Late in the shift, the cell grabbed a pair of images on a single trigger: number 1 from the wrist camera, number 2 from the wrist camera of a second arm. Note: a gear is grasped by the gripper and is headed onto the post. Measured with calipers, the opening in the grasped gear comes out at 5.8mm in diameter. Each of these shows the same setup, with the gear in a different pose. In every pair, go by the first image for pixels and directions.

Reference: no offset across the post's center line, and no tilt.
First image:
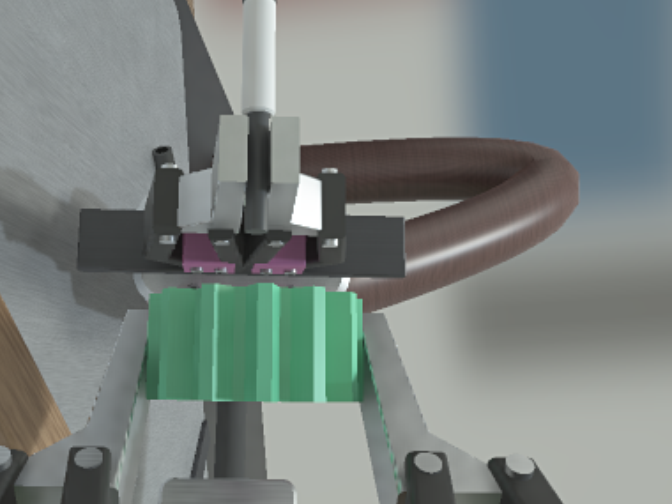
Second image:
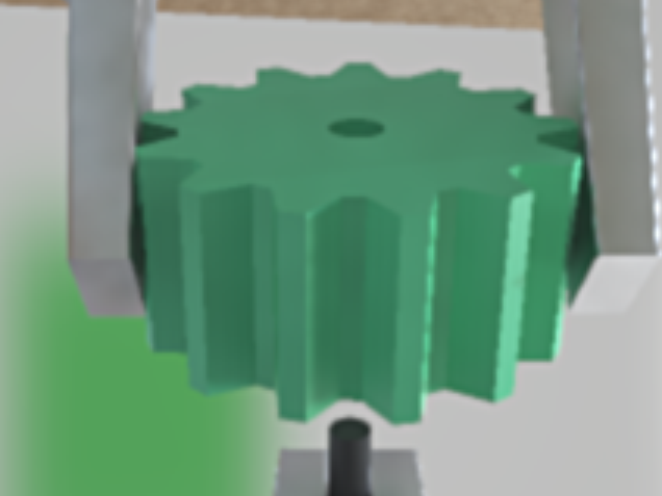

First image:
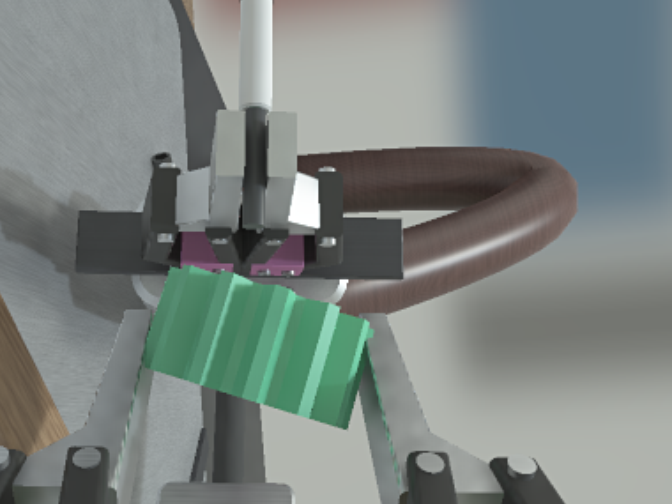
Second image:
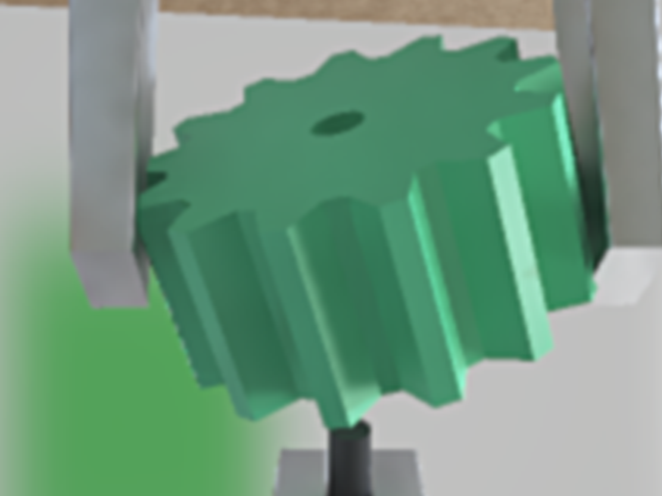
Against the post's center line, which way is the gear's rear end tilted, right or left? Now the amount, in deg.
Left, 16 deg
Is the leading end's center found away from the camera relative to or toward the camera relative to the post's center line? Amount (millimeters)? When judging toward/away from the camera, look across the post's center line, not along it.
Away, 0.2 mm

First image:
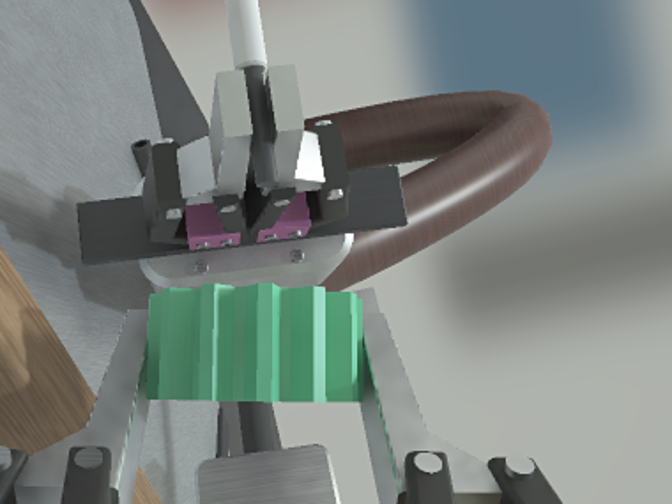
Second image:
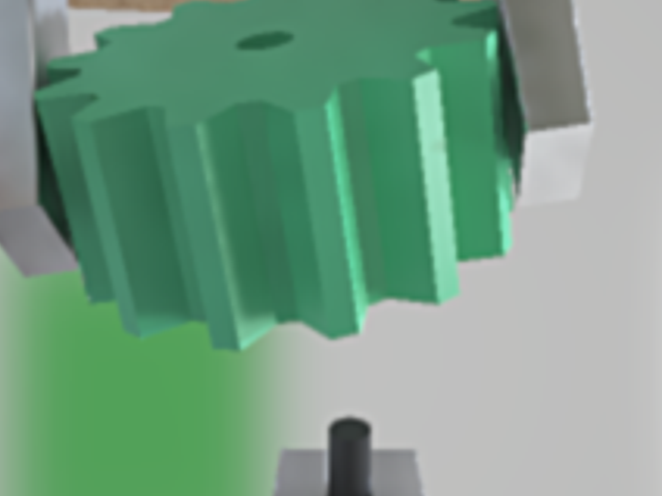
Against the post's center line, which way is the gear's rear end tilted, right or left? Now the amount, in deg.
Left, 9 deg
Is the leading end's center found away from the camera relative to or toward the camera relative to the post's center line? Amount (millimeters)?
Away, 1.3 mm

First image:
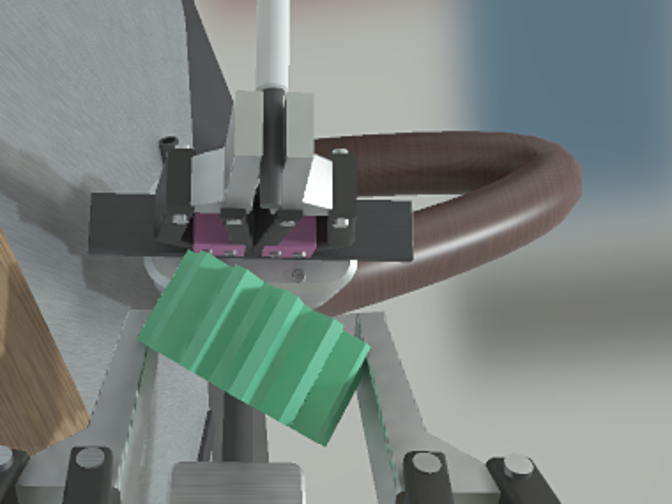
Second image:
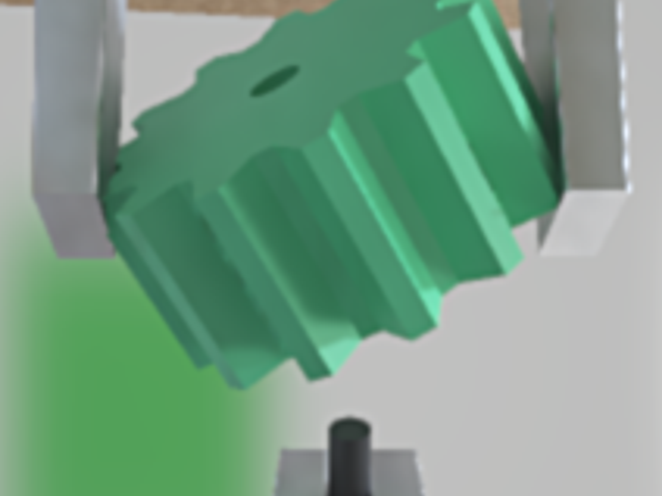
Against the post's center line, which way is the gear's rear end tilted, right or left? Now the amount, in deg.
Left, 28 deg
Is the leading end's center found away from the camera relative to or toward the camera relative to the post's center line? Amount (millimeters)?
Toward, 1.3 mm

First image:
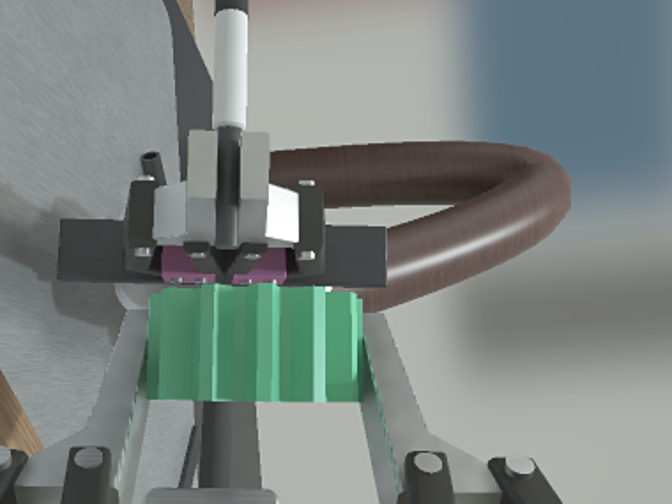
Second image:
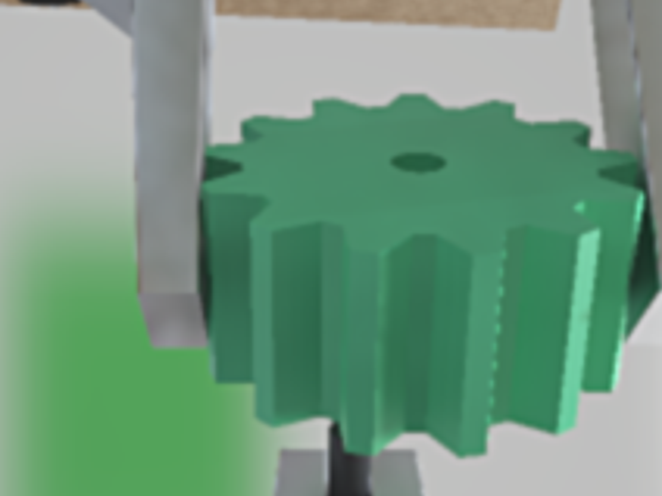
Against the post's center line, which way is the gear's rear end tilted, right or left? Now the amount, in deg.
0 deg
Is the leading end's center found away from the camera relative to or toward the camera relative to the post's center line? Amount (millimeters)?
Away, 0.2 mm

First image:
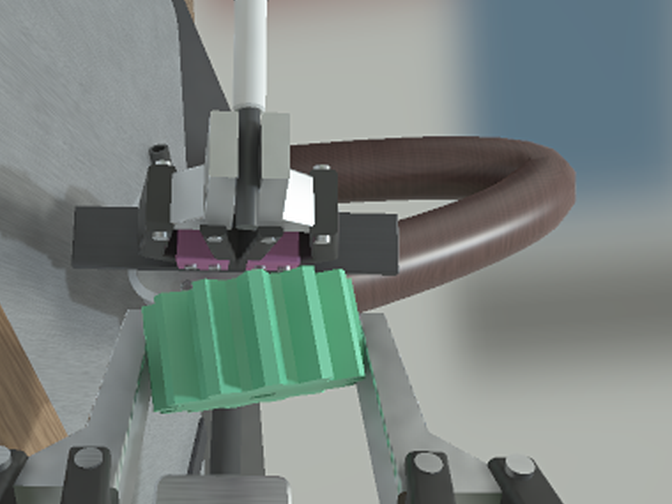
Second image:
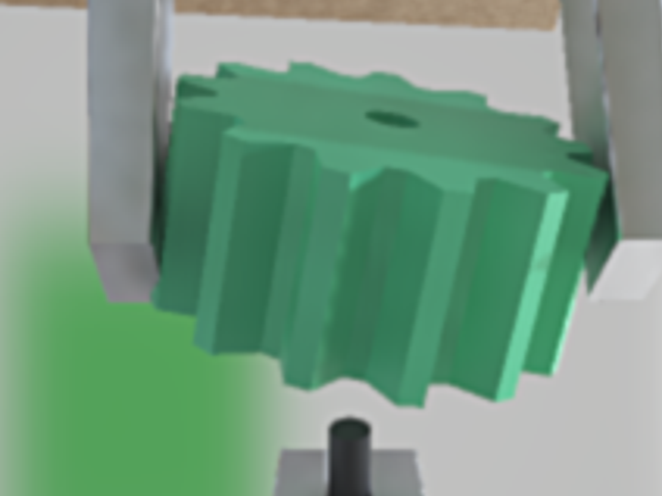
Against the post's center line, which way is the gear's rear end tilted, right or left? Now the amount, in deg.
Right, 10 deg
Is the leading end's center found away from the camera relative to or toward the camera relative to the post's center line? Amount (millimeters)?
Toward, 0.2 mm
